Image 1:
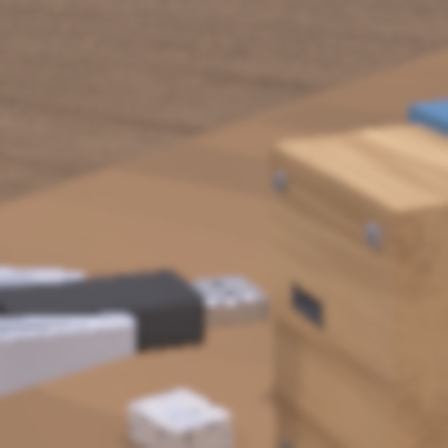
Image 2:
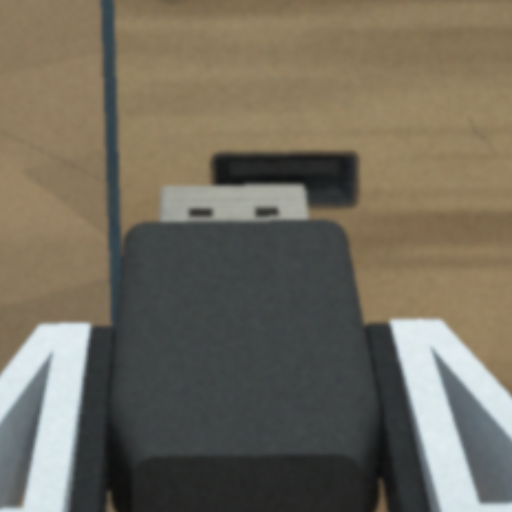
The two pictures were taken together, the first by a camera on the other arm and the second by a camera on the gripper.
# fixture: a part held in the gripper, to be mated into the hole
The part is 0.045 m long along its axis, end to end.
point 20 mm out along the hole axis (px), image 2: [296, 292]
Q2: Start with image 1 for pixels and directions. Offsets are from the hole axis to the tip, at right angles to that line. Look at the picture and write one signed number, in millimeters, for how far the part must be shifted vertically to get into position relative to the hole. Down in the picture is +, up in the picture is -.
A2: +2.7 mm
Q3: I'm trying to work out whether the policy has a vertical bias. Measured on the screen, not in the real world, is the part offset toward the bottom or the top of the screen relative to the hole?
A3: Top
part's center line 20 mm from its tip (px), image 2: [238, 321]
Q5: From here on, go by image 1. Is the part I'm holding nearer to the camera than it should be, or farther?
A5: It's farther than it should be.
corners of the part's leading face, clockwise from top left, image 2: [160, 185], [304, 183], [304, 234], [161, 235]
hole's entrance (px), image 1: [307, 306]
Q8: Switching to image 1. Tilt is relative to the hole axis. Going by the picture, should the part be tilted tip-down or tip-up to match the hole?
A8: tip-up
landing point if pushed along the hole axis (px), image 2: [230, 169]
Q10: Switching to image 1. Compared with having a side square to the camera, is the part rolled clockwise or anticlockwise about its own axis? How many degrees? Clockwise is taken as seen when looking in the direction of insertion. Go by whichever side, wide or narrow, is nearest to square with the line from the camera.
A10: Can't tell exactly from this view: probably between 37.0° clockwise and 7.0° clockwise. A closer look or another angle would help.
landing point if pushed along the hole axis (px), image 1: [295, 291]
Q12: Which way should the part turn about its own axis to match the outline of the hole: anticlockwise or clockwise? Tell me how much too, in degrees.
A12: 0.0°
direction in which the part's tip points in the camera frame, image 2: [0.01, -0.24, 0.97]
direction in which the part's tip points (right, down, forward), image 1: [0.95, -0.09, 0.31]
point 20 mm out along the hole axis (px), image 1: [198, 324]
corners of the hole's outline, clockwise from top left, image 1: [292, 282], [323, 303], [323, 330], [292, 308]
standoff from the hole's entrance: 7.8 mm
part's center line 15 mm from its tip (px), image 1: [172, 308]
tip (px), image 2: [232, 209]
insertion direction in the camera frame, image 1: [0.94, -0.13, 0.30]
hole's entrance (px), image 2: [284, 180]
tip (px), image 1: [254, 298]
